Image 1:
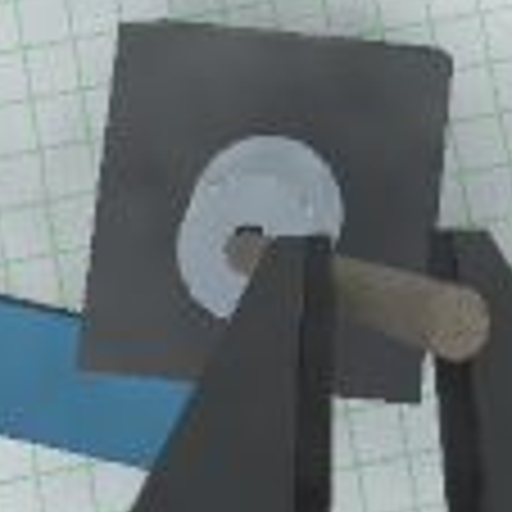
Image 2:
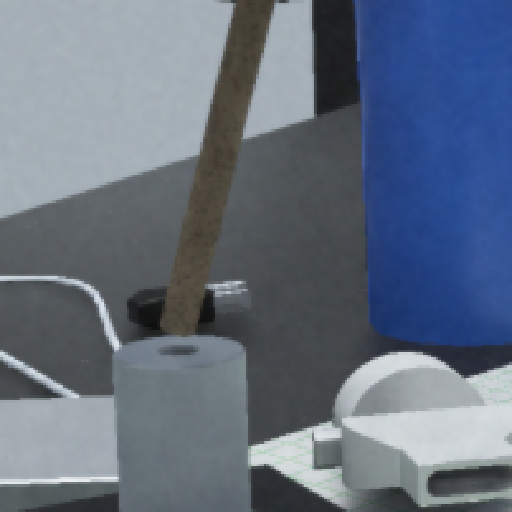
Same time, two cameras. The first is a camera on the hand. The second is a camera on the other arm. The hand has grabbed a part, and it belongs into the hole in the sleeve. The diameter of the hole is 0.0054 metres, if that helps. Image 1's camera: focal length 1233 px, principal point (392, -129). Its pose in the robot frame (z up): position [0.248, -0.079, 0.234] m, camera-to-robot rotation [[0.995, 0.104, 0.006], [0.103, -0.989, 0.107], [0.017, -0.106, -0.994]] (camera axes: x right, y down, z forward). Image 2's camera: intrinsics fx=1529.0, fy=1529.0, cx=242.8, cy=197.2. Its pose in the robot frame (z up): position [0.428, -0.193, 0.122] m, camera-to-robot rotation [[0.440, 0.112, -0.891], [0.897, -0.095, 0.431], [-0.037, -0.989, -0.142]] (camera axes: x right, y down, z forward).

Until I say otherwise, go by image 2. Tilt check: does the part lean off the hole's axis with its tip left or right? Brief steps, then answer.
Tip at (177, 328)
30 mm back along its center line: (225, 127)
If it were straight, that would be at (168, 113)
The difference has a component of 55.5 px right
At about 7.42 px/mm, that's 55.5 / 7.42 = 7.5 mm
Its back end leans asin(7.5 / 30) = 14° that way, so its tip points left
Answer: left
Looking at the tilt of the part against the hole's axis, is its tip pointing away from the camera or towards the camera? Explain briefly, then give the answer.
If it were straight, the part would be seen about 77° from end-on
It's seen about 65° from end-on
Its back end leans 77 - 65 = 12° towards the camera, so its tip points away from the camera
Answer: away
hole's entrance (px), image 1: (248, 247)
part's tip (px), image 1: (245, 252)
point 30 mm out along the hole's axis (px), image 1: (220, 304)
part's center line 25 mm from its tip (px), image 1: (295, 269)
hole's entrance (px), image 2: (178, 350)
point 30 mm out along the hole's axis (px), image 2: (169, 136)
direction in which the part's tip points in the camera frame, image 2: [-0.23, 0.92, 0.33]
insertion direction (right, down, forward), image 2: [0.04, 0.99, 0.14]
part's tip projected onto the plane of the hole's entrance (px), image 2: (178, 349)
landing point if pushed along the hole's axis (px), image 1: (248, 248)
